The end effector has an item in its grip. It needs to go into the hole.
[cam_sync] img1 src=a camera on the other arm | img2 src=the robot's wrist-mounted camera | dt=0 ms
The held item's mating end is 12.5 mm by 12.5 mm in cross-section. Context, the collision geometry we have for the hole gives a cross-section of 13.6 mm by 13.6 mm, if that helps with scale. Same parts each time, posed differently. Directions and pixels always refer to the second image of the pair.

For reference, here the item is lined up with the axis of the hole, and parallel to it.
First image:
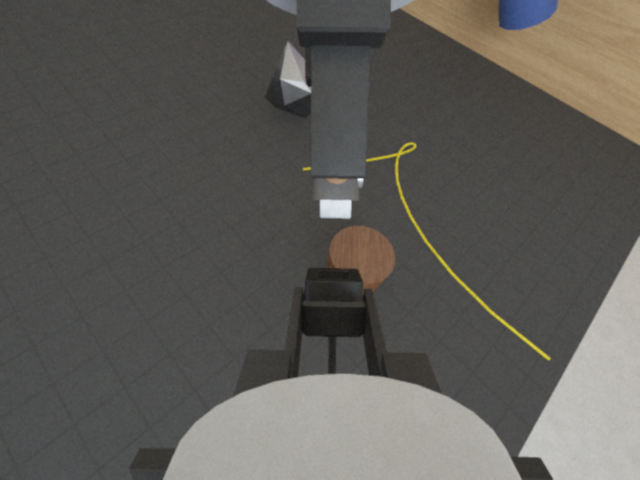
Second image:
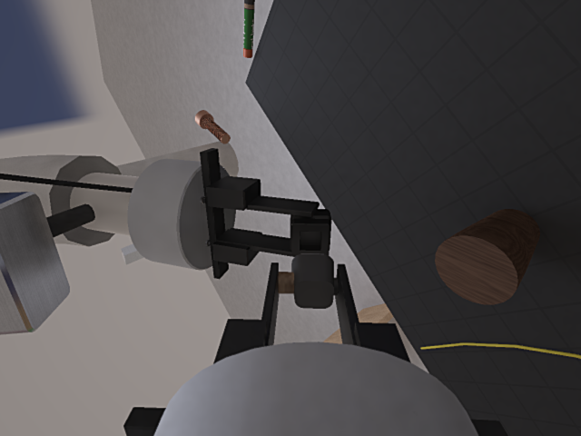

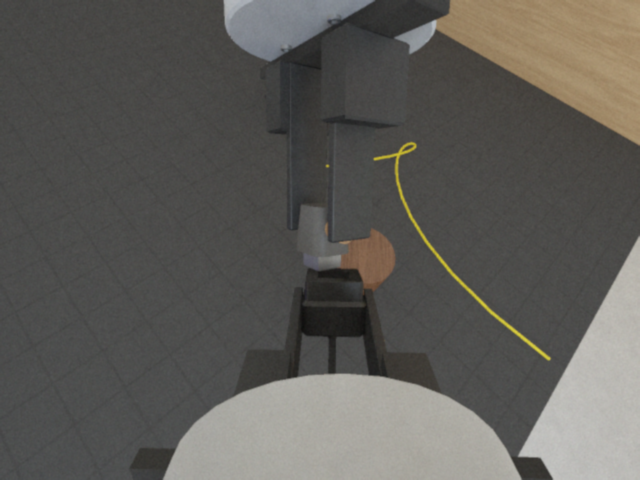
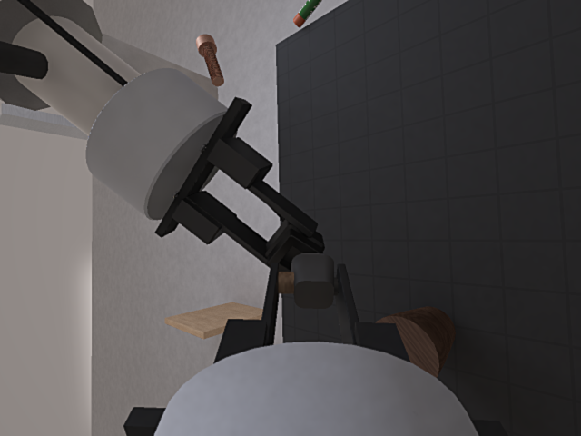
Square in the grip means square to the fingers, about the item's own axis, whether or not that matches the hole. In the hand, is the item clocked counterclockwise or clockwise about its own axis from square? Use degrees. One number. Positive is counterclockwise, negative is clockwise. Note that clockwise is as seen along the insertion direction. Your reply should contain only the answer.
0

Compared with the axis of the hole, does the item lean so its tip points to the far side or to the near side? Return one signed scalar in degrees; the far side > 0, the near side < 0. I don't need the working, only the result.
+2

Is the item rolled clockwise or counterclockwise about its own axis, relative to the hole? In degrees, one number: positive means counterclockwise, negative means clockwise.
+35

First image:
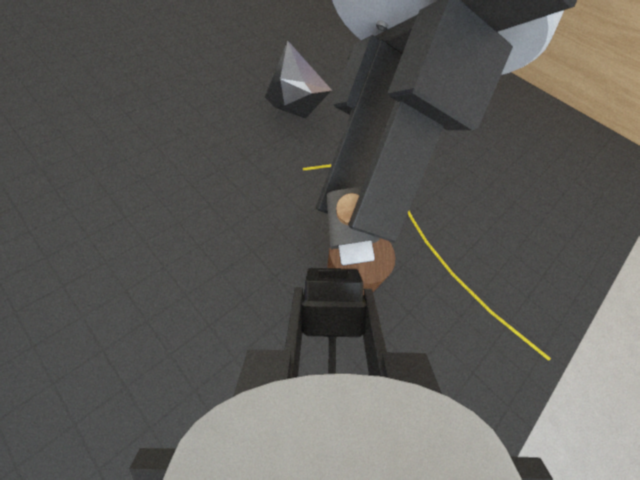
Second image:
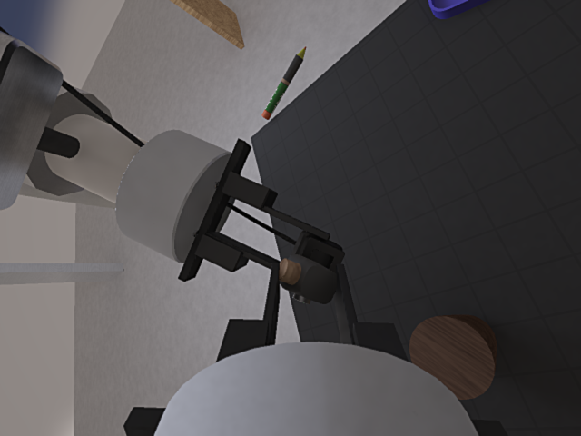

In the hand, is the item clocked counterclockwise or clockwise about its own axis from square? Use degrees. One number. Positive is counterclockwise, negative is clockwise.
-23

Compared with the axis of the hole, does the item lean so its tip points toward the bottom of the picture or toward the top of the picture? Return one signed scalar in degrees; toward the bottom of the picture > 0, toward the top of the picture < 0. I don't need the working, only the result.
+3

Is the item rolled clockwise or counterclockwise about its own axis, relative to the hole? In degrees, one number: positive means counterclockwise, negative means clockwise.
-1

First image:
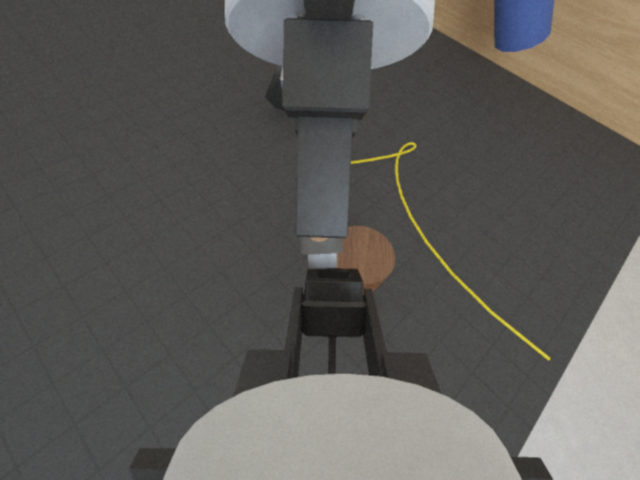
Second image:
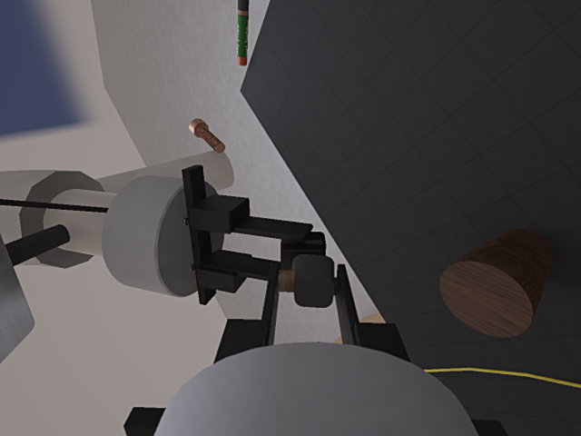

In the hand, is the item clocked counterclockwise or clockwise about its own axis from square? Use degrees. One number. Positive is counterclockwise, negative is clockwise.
-2

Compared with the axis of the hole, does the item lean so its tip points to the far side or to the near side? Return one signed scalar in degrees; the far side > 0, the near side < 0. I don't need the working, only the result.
+4

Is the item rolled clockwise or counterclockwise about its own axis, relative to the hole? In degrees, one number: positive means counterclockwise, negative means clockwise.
-2
